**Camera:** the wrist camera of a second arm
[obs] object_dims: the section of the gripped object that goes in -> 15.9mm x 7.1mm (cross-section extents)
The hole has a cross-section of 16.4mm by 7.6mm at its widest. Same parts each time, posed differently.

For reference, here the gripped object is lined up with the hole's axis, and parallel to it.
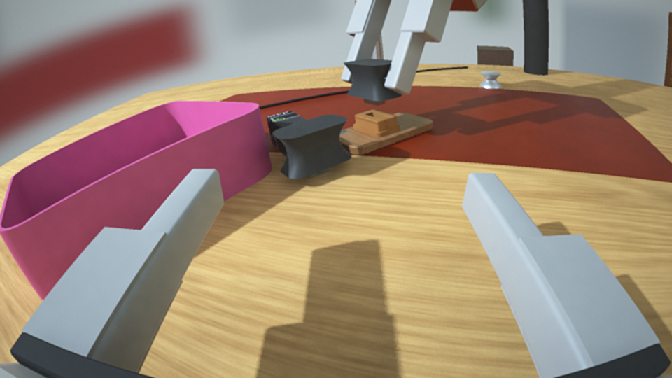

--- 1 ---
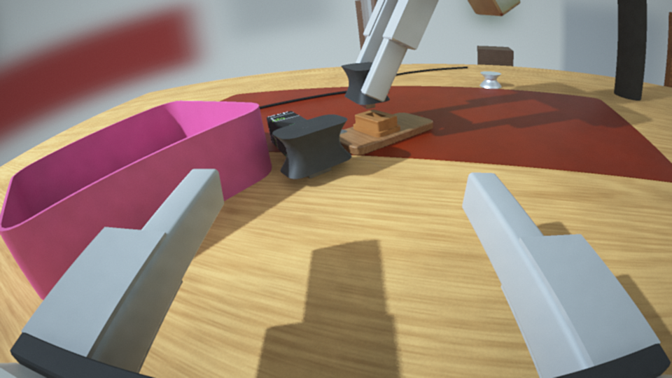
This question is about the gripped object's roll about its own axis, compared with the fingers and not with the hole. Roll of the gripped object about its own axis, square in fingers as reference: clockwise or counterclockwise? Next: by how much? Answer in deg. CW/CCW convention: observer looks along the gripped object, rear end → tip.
9° counterclockwise
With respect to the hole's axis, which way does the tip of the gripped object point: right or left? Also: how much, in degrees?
0°
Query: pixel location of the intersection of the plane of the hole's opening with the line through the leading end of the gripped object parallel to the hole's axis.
(367, 113)

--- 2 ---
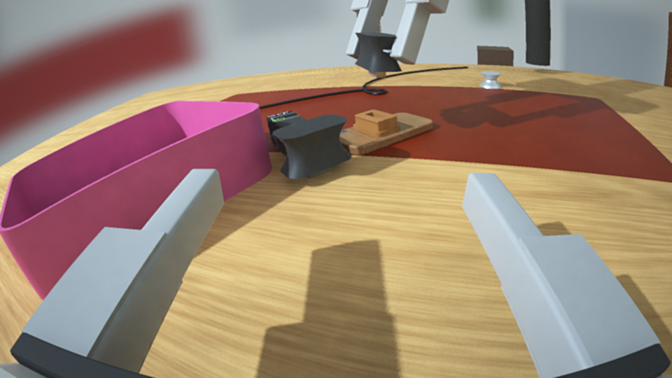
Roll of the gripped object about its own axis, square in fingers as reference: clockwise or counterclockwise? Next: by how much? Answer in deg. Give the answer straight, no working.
18° clockwise
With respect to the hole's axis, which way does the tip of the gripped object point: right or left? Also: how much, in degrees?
7° left
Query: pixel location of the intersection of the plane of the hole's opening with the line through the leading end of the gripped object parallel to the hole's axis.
(380, 112)

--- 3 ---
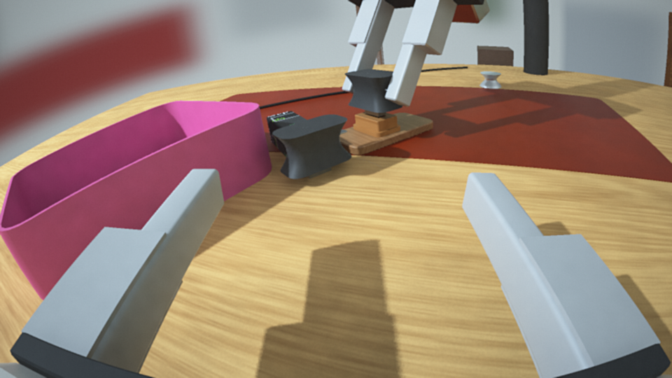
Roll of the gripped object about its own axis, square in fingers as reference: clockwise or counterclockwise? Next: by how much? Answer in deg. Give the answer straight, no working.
0°
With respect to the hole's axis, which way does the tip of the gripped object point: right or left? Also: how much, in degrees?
0°
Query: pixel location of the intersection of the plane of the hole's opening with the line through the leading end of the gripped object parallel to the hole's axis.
(375, 115)

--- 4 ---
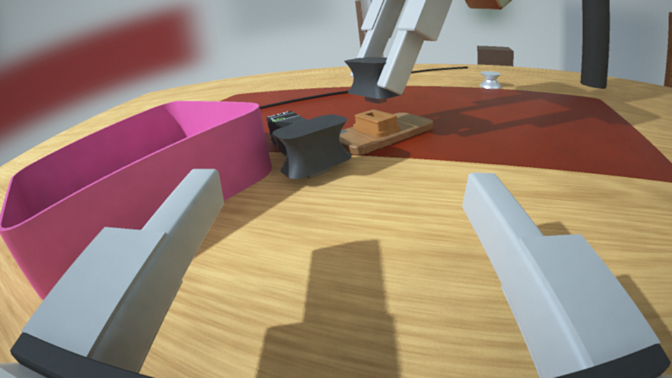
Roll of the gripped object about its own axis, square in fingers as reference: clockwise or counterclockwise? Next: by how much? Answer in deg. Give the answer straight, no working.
18° counterclockwise
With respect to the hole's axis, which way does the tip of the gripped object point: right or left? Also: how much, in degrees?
0°
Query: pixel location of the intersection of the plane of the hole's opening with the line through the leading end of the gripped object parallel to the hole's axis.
(377, 115)

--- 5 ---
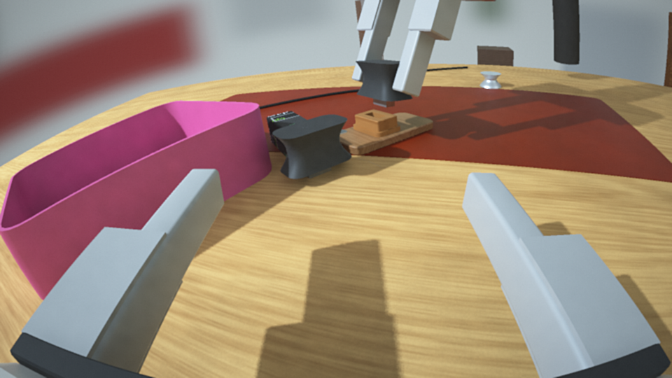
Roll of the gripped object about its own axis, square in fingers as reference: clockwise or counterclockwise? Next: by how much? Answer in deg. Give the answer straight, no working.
1° counterclockwise
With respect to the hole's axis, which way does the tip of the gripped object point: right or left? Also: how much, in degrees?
4° left
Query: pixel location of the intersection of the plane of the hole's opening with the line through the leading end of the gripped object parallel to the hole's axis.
(384, 118)

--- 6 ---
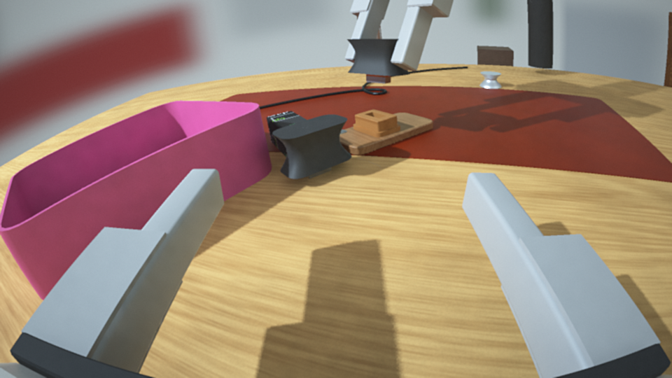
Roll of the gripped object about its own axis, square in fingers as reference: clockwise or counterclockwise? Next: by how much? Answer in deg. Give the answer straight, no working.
15° counterclockwise
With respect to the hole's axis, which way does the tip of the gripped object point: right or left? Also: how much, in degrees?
5° left
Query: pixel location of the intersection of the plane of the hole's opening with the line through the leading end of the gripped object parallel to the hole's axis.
(381, 116)
